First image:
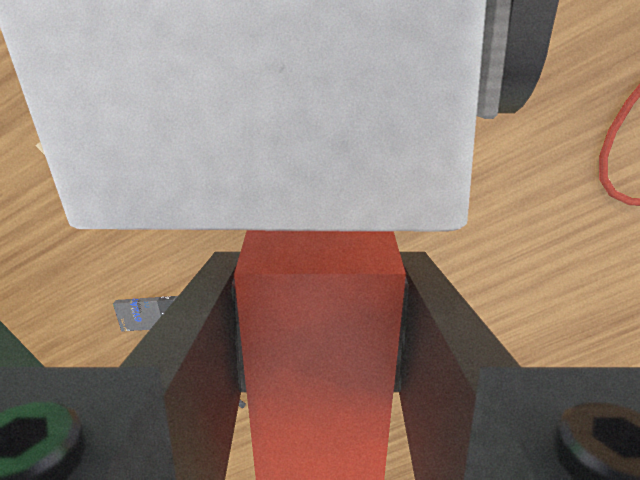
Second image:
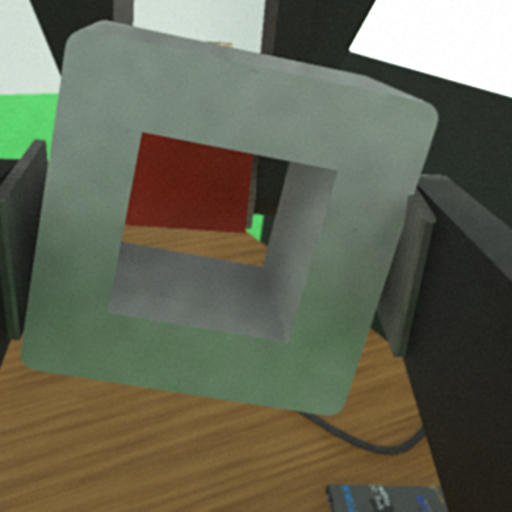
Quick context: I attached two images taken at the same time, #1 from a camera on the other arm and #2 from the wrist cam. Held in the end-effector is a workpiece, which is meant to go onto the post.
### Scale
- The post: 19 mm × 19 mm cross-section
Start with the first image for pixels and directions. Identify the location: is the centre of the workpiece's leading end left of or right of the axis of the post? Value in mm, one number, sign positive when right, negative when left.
-3.2
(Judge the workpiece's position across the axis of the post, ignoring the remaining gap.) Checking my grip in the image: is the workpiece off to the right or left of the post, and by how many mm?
Left, 3.2 mm
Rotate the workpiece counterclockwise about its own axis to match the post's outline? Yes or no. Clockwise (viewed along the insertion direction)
Yes
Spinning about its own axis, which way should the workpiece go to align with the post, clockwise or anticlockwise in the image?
It should go anticlockwise.
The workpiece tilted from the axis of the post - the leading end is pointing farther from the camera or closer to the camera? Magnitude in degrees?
Closer, 1°
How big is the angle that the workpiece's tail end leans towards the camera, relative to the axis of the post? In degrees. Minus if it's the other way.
-1
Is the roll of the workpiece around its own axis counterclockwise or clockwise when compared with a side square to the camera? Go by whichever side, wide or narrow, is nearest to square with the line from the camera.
Clockwise
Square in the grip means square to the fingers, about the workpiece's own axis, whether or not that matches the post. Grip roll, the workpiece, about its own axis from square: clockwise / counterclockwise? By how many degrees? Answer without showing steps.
Clockwise, 10°
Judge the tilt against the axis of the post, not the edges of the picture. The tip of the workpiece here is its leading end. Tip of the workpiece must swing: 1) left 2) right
1
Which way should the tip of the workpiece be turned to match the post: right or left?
Left
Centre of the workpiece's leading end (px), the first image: (292, 161)
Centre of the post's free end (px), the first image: (319, 233)
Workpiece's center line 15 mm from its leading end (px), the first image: (278, 22)
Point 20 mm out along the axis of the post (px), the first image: (319, 69)
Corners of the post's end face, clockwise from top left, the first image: (254, 201), (385, 201), (405, 274), (234, 274)
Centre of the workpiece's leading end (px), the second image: (207, 186)
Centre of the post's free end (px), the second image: (186, 167)
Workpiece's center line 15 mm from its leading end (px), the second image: (216, 227)
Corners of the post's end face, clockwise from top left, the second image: (123, 98), (257, 107), (245, 233), (119, 224)
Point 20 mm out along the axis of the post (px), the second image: (179, 209)
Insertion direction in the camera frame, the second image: [0.02, -0.28, 0.96]
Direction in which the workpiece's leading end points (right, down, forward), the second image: [-0.04, -0.31, 0.95]
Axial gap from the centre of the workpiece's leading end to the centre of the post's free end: 9.7 mm
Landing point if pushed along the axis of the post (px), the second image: (208, 168)
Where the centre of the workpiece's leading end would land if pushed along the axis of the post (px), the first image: (294, 233)
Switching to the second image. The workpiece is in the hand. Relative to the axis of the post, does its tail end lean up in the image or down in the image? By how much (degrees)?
Down, 1°
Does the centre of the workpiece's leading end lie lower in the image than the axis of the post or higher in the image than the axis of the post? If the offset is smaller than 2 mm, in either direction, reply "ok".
ok
